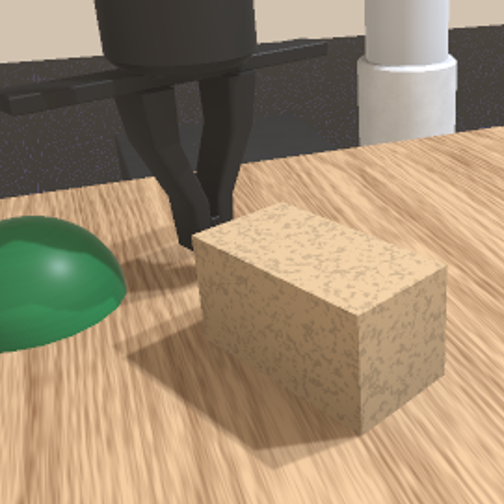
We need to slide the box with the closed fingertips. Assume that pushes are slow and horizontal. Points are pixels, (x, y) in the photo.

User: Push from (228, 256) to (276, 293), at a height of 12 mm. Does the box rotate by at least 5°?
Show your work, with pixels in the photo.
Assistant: In the photo, it goes mostly right.
The center of mass is at (317, 304). Projected to the push's height, it's at (318, 325).
The push's line passes through the center of mass.
Pushing right, through the center of mass, slides it with almost no turn.
Answer: No
